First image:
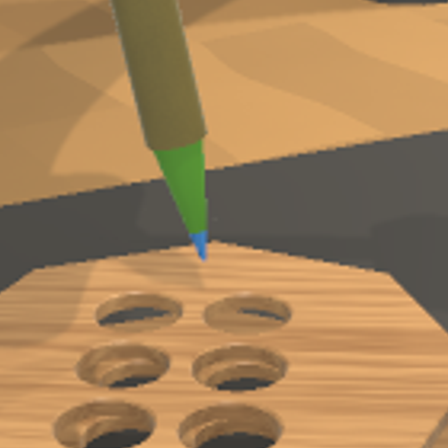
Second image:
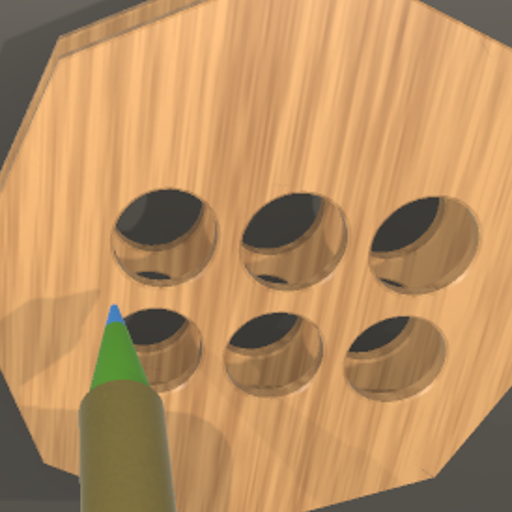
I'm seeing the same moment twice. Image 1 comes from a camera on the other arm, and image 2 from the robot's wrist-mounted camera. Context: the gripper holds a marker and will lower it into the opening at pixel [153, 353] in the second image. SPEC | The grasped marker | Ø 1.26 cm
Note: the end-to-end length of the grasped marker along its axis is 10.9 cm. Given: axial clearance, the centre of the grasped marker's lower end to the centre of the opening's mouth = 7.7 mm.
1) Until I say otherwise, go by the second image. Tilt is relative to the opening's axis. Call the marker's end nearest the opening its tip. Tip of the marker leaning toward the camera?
Yes

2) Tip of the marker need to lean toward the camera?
No

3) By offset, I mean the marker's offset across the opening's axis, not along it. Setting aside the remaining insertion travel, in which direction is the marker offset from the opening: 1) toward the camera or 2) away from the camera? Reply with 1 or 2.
1

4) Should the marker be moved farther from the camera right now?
Yes
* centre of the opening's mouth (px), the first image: (138, 310)
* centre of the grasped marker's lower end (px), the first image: (204, 259)
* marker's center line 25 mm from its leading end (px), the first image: (178, 145)
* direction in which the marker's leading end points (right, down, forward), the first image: [0.25, 0.90, 0.36]
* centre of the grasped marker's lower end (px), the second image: (114, 307)
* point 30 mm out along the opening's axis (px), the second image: (169, 445)
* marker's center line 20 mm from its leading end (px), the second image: (119, 383)
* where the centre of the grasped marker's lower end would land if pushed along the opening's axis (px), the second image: (112, 288)
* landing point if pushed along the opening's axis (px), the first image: (205, 293)

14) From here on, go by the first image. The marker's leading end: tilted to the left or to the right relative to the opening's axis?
right

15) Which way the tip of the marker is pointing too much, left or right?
It points too much to the right.
